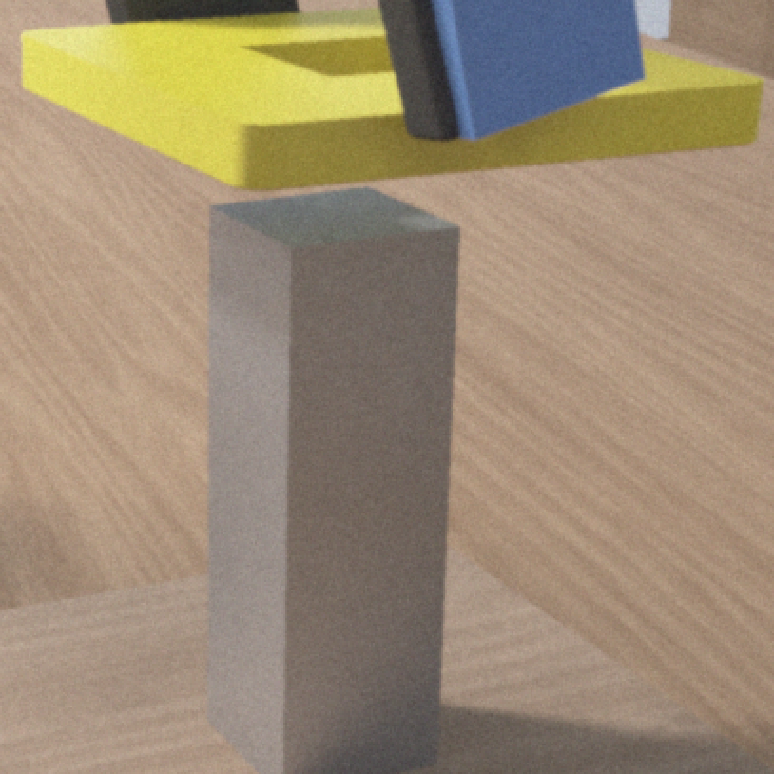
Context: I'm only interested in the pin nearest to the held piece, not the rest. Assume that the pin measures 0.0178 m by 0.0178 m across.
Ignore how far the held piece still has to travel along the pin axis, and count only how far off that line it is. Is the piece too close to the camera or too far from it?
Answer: Too close
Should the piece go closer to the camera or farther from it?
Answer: Farther
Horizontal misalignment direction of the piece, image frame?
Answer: right
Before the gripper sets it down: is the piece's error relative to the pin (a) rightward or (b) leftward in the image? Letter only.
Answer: a
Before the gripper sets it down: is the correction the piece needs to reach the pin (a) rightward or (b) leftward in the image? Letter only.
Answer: b
